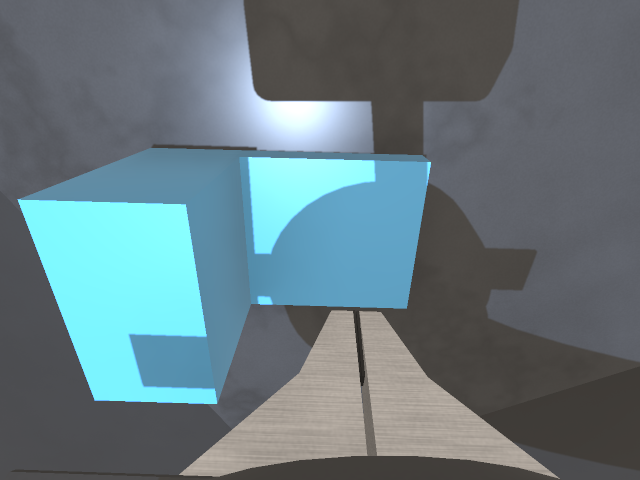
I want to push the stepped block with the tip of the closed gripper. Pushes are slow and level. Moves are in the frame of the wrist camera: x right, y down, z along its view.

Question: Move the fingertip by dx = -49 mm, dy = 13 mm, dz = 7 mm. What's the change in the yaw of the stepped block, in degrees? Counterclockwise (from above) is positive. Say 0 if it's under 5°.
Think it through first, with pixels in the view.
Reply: The push goes from [355, 315] to [190, 353].
In the view, it goes mostly left.
The center of mass is at [225, 252]. Projected to the push's height, it's at [199, 295].
The push's line passes below the center of mass.
Pushing left, below the center of mass, turns it clockwise.
Answer: -23

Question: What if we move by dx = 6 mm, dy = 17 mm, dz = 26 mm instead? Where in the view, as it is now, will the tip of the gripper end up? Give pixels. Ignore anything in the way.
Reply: [364, 347]
